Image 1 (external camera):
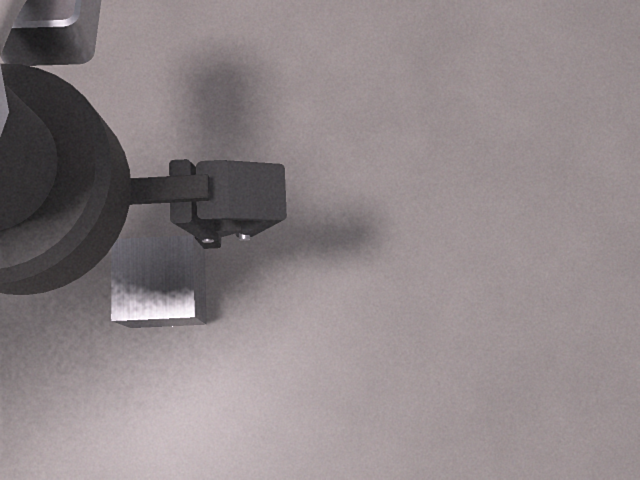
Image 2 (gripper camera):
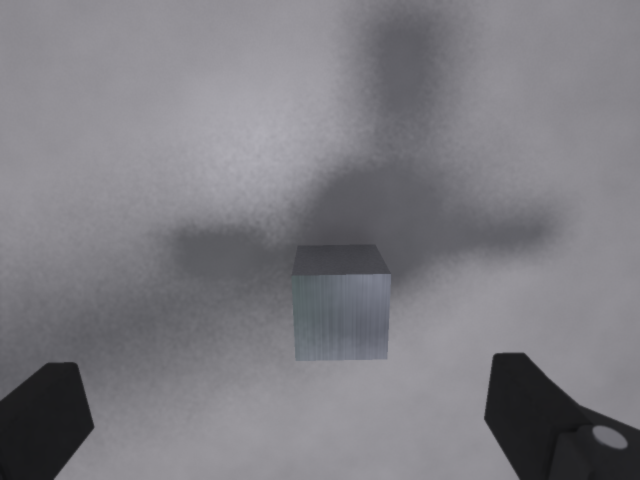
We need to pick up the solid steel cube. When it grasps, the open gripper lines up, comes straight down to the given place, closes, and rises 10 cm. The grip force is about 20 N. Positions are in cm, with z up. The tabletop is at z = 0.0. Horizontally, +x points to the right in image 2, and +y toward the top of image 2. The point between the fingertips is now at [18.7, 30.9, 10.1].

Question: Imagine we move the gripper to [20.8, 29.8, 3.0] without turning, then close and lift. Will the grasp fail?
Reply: No.

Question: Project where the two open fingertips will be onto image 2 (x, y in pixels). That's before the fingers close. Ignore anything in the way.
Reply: [235, 306] and [455, 302]

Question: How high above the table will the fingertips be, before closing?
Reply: 3.0 cm

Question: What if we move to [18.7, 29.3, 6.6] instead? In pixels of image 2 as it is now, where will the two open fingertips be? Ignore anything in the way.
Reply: [157, 365] and [436, 359]

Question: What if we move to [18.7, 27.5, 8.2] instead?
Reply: [143, 440] and [447, 434]

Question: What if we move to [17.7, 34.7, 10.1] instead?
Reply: [11, 259] and [467, 248]

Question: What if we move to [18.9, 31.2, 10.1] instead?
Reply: [94, 389] and [496, 380]

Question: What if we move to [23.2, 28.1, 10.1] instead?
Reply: [263, 477] and [629, 470]

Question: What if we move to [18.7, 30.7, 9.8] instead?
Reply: [96, 393] and [480, 385]

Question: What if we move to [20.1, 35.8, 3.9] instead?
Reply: [201, 181] and [463, 174]

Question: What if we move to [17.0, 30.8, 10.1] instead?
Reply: [21, 400] and [418, 392]
